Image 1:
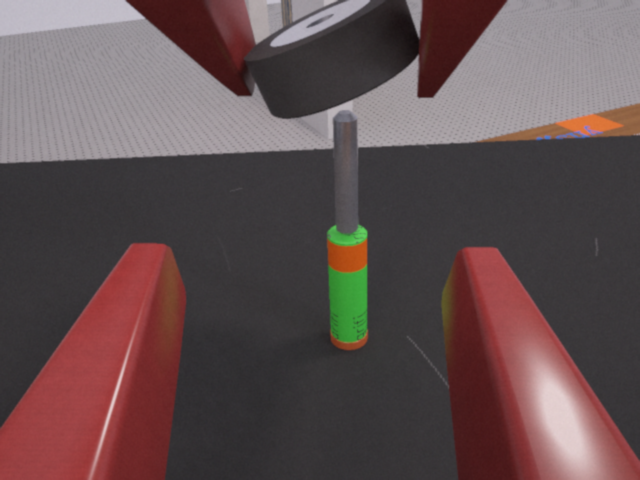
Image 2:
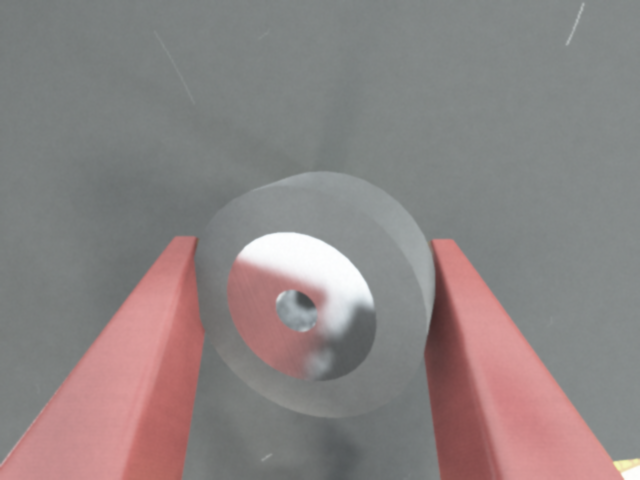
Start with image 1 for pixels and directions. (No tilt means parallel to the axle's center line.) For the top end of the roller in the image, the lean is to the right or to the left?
left
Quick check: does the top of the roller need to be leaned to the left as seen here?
No.
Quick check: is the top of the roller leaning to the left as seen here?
Yes.
